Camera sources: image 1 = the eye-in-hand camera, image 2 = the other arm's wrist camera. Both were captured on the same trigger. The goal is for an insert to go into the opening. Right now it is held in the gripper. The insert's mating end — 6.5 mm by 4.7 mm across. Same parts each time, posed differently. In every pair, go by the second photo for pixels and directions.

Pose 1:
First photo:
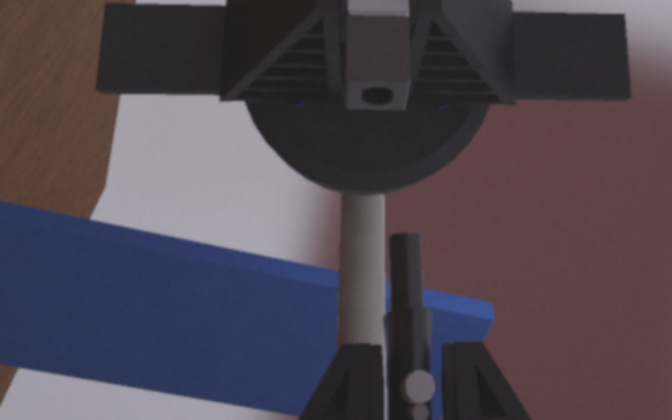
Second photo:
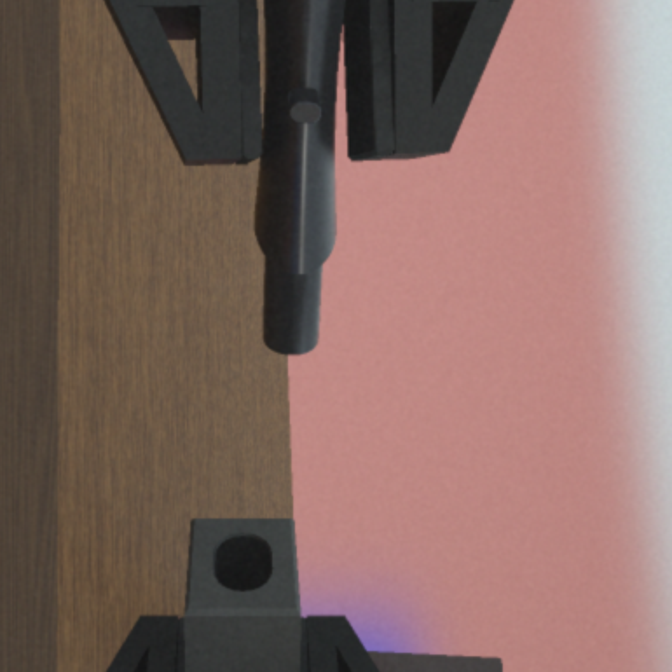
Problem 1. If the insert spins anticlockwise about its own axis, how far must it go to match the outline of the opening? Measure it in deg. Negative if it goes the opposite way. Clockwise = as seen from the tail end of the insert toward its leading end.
2

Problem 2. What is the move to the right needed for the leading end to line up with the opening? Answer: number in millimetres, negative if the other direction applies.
-4

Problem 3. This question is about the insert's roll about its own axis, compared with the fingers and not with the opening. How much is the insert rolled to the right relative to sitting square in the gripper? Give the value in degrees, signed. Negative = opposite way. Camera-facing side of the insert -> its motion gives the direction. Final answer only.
-6

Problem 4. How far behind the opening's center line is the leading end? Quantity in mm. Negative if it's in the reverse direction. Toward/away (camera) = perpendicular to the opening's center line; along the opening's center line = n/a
1
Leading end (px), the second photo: [290, 334]
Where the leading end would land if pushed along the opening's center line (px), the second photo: [286, 550]

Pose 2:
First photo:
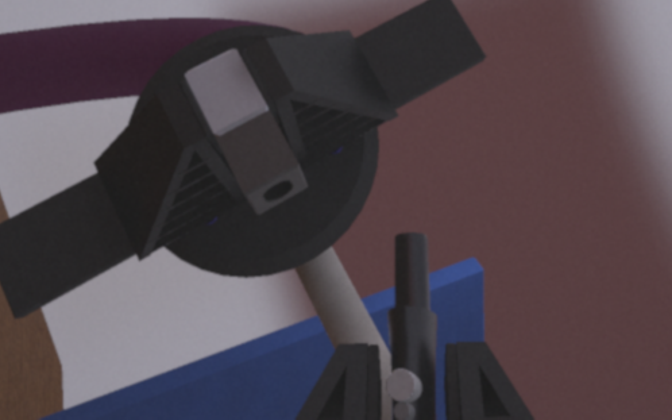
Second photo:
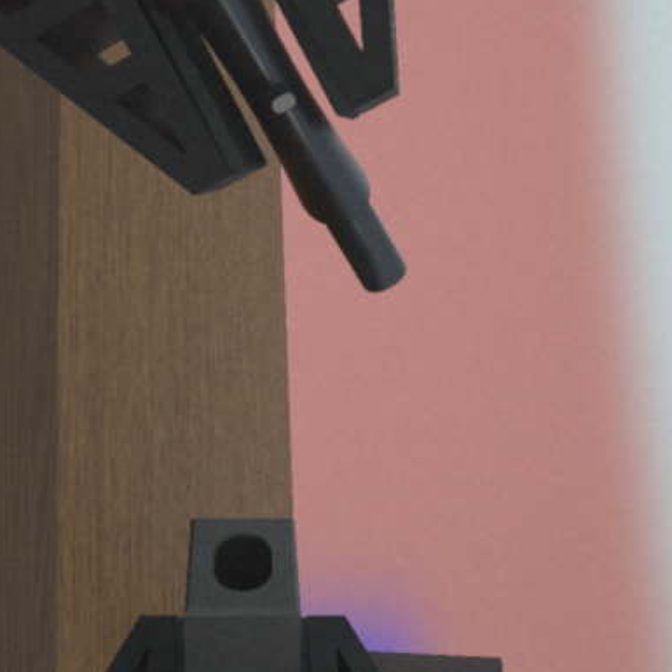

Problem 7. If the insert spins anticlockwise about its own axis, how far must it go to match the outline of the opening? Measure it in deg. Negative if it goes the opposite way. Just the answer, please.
-8

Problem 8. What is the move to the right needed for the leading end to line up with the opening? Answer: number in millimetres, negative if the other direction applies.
-12

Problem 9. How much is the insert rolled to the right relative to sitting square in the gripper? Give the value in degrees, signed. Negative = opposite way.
8

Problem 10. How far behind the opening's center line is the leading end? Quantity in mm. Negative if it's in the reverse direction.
16
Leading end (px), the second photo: [383, 273]
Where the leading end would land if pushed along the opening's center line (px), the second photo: [372, 457]

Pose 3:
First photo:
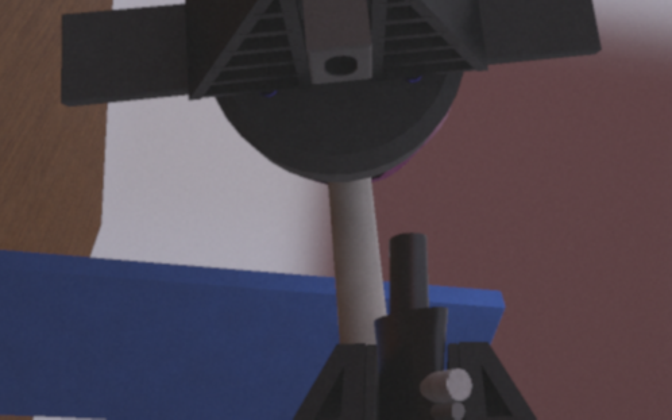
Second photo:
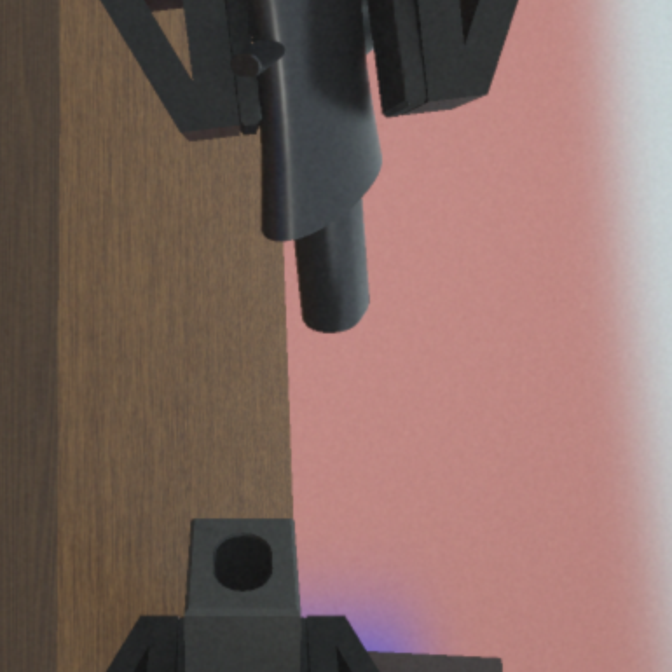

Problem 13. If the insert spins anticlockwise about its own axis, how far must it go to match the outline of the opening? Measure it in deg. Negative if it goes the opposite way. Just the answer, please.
26

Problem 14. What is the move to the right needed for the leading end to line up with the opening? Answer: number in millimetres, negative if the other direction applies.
-8

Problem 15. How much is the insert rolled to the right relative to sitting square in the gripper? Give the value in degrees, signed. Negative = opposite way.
-29

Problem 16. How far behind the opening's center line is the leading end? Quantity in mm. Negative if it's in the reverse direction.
-3
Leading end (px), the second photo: [336, 312]
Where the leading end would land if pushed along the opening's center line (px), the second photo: [325, 585]

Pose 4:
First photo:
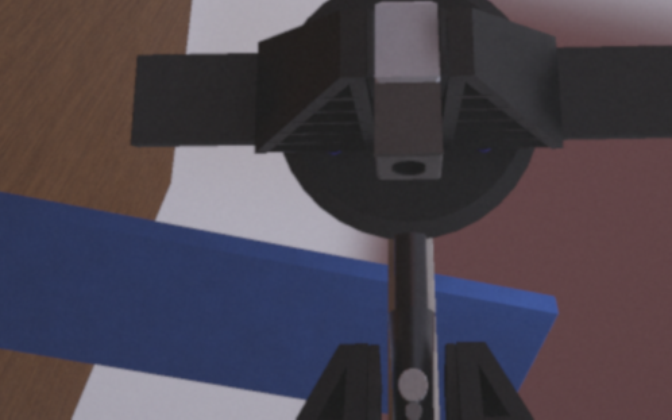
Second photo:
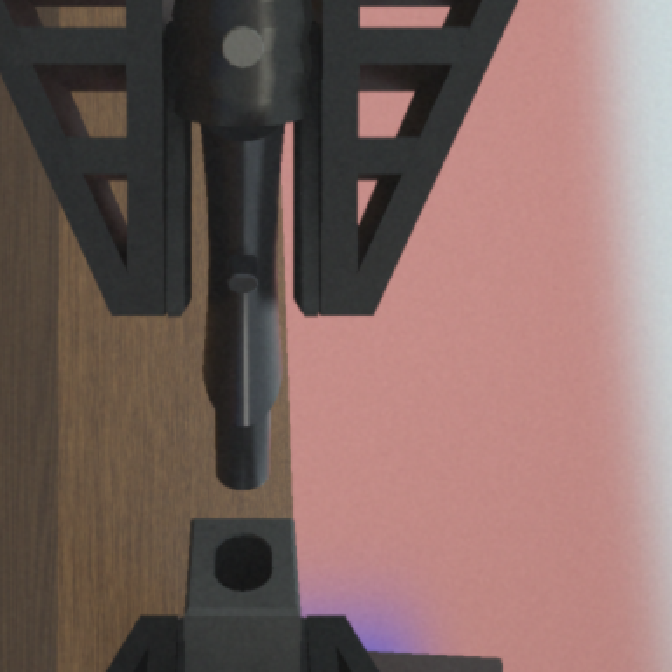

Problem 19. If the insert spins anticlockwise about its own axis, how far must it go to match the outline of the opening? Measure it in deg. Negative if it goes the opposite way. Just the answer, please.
0

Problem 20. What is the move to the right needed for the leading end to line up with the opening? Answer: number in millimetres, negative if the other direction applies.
0

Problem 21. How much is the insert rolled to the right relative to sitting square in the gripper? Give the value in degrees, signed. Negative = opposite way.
0

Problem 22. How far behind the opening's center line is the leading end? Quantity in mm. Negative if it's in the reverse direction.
0
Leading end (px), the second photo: [242, 467]
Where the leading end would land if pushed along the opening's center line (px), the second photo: [242, 560]
